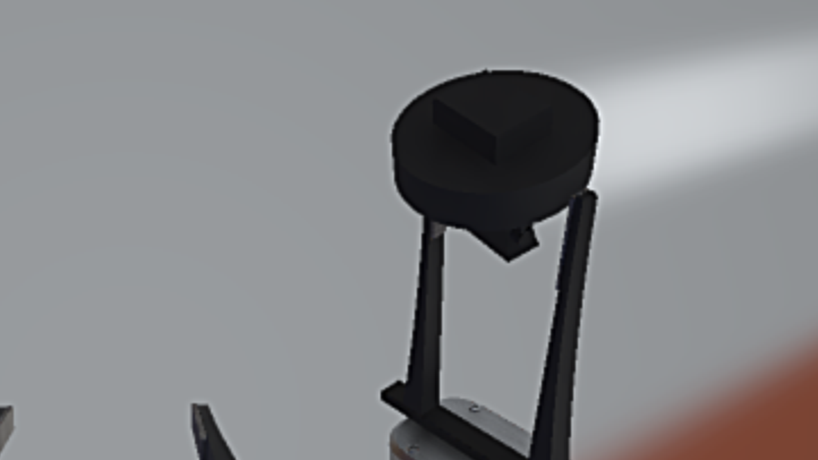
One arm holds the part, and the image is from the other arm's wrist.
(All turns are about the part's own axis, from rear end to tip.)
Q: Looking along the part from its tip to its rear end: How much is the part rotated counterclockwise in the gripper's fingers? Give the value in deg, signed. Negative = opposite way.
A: -12
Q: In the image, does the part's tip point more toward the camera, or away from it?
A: Toward
